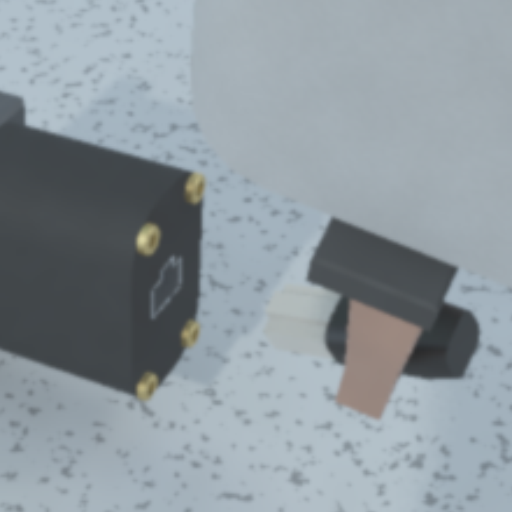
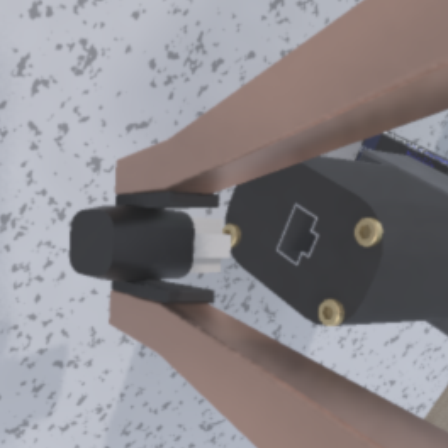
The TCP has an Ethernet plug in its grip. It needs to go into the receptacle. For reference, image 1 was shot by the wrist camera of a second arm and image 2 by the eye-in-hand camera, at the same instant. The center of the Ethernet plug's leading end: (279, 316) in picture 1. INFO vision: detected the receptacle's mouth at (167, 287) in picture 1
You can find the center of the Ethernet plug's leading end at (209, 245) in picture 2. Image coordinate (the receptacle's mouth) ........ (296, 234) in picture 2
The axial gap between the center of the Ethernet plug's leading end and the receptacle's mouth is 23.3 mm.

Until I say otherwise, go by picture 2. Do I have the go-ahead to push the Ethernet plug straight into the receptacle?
No. Tilt the Ethernet plug's tail end 17° farther from the camera, pivoting on its tip. Twist it 26° clockwise, as seen from its tail end. Move the Ethernet plug 3.2 mm up in the image and 4.1 mm closer to the camera. Then push it straight in.
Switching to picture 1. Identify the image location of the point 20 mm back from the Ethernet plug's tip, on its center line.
(366, 329)
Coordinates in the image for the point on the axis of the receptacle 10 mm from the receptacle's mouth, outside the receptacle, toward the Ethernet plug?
(210, 301)
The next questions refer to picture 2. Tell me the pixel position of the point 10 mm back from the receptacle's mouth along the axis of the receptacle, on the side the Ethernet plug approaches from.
(266, 233)
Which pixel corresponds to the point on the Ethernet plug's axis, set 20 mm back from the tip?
(157, 243)
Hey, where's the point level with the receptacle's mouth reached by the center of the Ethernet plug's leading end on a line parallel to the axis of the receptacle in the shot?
(282, 247)
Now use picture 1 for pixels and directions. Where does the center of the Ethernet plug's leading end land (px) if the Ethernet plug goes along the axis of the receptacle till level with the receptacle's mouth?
(177, 284)
